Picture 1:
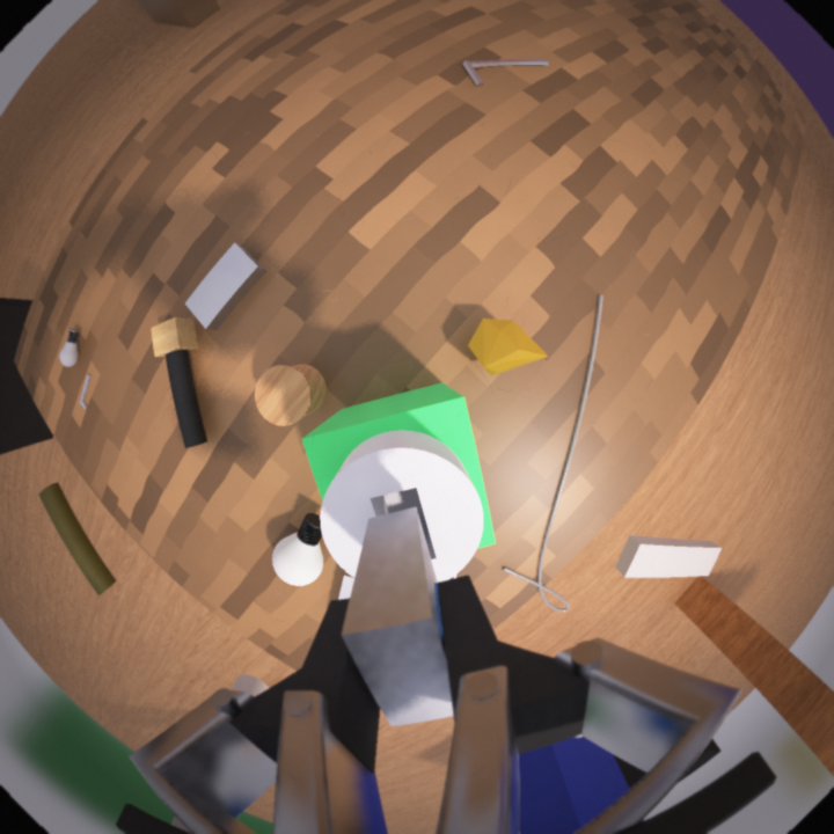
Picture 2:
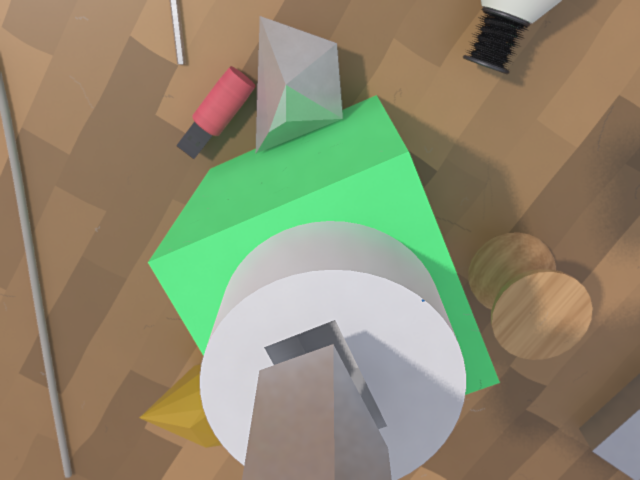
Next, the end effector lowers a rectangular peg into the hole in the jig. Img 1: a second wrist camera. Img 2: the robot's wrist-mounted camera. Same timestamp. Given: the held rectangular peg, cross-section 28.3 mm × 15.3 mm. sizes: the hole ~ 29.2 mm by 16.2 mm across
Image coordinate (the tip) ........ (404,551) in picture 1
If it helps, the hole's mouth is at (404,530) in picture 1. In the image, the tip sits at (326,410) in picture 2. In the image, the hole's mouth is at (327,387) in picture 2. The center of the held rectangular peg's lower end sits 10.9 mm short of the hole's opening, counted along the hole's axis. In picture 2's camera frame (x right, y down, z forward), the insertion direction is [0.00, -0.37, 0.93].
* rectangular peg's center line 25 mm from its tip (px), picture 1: (405,593)
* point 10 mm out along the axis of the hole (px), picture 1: (404,544)
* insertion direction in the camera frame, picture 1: [-0.03, -0.16, 0.99]
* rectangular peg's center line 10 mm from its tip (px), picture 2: (325,448)
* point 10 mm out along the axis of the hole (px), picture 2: (327,417)
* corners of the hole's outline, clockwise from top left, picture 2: (263,347), (335,319), (387,426), (320,449)
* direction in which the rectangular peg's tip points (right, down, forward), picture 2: [0.01, -0.46, 0.89]
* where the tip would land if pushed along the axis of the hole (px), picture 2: (325,378)
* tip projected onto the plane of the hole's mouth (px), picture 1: (404,535)

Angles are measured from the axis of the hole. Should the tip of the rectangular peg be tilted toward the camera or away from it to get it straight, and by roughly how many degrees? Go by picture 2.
Away from the camera, 5°

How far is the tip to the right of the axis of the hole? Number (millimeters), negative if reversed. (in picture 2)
0

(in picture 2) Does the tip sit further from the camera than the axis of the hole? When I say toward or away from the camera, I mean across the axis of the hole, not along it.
no

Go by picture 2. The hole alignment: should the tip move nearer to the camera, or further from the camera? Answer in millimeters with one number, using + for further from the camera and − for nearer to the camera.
+2

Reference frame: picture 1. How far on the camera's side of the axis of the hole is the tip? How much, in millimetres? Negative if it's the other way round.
-2

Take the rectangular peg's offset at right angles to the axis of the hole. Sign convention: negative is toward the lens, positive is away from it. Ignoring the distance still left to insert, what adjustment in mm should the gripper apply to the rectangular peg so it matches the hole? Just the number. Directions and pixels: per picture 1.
-2
